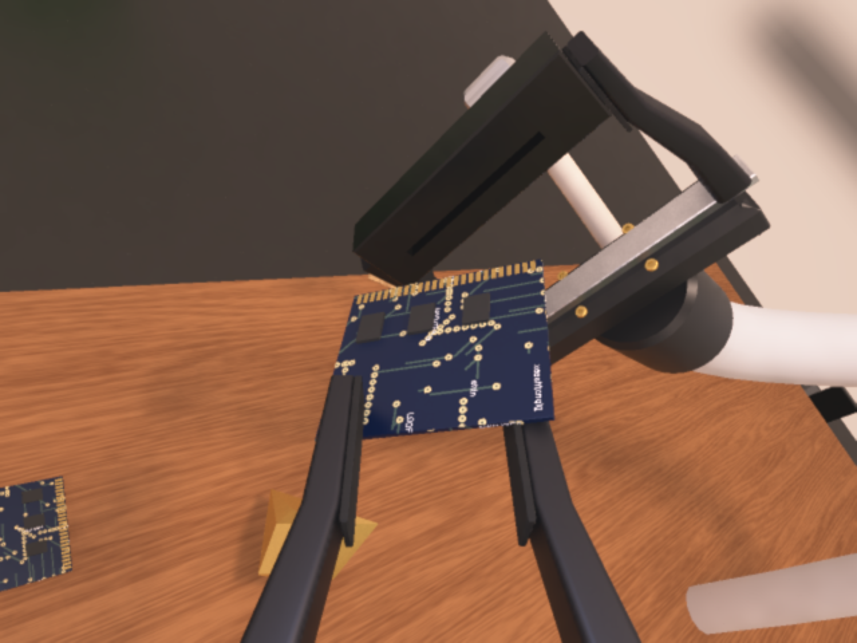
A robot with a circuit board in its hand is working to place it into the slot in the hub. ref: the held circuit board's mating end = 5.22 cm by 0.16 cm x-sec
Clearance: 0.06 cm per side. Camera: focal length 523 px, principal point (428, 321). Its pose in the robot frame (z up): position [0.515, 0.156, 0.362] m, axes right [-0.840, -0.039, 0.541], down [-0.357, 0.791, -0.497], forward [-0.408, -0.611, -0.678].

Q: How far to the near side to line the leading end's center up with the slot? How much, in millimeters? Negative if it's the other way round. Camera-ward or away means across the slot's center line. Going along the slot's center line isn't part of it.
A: +5.8

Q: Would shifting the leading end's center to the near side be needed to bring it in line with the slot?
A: Yes

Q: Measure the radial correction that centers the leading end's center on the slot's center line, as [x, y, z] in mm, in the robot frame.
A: [-4.1, -2.0, 11.5]

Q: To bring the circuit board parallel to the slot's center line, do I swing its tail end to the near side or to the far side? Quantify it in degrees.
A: Near side, 1.6°

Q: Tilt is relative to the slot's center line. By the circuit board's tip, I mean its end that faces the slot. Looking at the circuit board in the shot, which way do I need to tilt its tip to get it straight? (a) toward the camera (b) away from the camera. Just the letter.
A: b

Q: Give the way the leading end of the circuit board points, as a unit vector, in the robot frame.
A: [-0.10, -0.99, -0.04]

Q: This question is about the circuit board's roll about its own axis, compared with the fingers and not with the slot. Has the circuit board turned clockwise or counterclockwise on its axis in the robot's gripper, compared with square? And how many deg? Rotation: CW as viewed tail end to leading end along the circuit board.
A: Counterclockwise, 20.9°

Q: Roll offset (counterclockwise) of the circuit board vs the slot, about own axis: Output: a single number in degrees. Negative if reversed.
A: -26.8

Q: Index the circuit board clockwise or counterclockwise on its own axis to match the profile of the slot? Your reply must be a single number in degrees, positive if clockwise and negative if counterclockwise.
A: -26.8

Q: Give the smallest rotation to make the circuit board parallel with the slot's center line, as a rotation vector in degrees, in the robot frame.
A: [7, -1, 5]

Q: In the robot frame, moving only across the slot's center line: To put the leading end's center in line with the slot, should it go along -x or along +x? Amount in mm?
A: -x, 4.1 mm
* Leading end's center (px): (443, 279)
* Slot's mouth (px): (470, 199)
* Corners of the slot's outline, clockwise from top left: (406, 251), (539, 131), (545, 137), (412, 256)
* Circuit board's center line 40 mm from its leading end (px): (429, 406)
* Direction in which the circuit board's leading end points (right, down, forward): [0.10, -0.73, 0.68]
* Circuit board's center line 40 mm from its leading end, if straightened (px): (457, 400)
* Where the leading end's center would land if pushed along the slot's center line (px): (437, 222)
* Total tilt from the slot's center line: 9.1°
